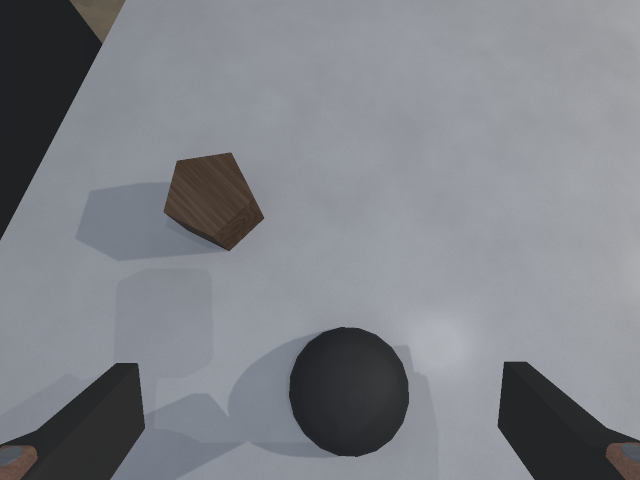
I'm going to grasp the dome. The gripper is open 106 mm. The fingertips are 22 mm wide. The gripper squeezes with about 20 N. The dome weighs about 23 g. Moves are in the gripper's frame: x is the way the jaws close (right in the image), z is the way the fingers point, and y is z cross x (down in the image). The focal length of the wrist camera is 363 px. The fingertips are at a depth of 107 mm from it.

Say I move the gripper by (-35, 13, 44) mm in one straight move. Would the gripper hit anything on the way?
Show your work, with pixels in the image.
Path of the gripper's tip: (321, 395) to (238, 359)
Height above the table: 57 mm to 12 mm
After 41 mm, a finger hits the dome at (393, 392).
Answer: Yes
